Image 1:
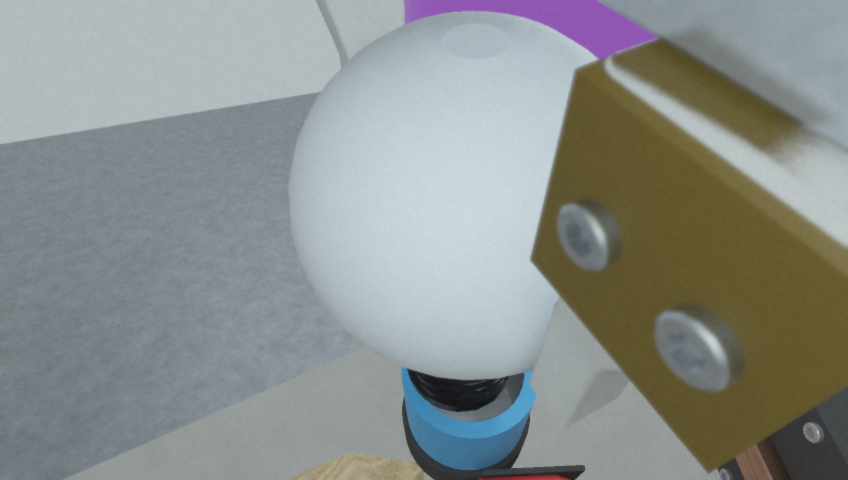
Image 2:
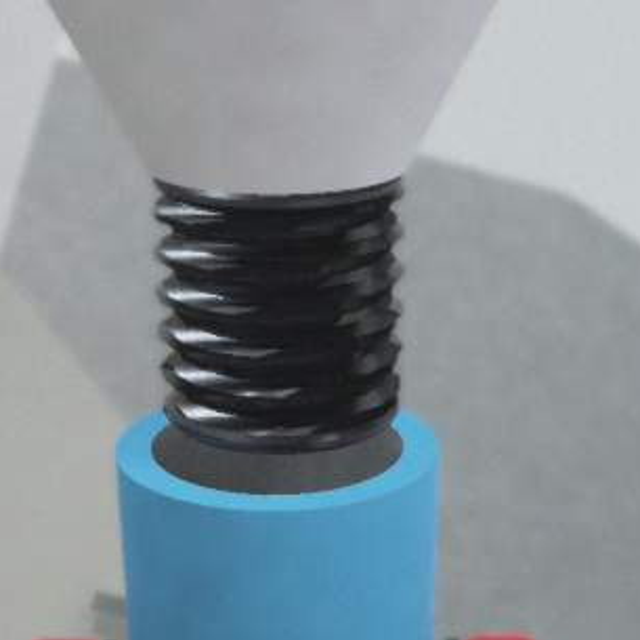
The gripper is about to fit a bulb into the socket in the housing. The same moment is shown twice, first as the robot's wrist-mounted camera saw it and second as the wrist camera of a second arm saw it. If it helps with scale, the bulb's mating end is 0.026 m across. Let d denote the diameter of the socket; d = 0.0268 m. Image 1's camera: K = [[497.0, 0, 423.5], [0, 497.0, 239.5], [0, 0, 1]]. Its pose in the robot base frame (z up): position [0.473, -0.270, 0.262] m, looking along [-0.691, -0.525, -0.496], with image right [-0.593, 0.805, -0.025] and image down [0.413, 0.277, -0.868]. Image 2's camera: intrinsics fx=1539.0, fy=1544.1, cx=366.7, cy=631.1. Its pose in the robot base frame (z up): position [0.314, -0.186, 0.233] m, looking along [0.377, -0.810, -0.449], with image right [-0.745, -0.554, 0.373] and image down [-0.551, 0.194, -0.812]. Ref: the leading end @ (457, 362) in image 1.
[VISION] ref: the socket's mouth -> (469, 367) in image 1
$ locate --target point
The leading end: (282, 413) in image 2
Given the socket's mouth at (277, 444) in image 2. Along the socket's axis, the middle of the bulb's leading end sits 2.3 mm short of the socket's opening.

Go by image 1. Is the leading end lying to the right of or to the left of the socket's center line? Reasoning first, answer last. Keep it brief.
Leading end at (457, 362), socket at (469, 367)
Gap along the axis ≈ 2.3 mm
Pushed straight in, it lands at (457, 366)
Its miss has a component of 12.4 px to the left
Scale that way ≈ 4.03 px/mm
Offset = 12.4 / 4.03 = 3.1 mm
Answer: Left
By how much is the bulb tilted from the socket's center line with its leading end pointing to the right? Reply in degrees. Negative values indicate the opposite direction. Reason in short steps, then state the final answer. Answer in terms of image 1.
Leading end at (457, 362)
50 mm back along its center line: (465, 233)
If it were straight, that would be at (465, 232)
The difference has a component of 0.7 px to the left
At about 5.98 px/mm, that's 0.7 / 5.98 = 0.1 mm
Its rear end leans asin(0.1 / 50) = 0° that way
Answer: 0
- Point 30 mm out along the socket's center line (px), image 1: (476, 304)
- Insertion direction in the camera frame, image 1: [0.03, 0.63, 0.78]
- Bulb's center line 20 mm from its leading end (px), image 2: (278, 225)
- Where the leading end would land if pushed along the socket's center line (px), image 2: (283, 433)
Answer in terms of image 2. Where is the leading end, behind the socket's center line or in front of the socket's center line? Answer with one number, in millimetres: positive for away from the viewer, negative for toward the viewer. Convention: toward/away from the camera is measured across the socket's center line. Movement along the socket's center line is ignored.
+3.0
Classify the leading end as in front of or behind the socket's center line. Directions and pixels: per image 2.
Behind
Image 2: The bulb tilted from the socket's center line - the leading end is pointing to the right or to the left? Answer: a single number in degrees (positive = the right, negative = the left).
0
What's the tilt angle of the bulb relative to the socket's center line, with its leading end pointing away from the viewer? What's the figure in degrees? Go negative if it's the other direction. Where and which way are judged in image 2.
0
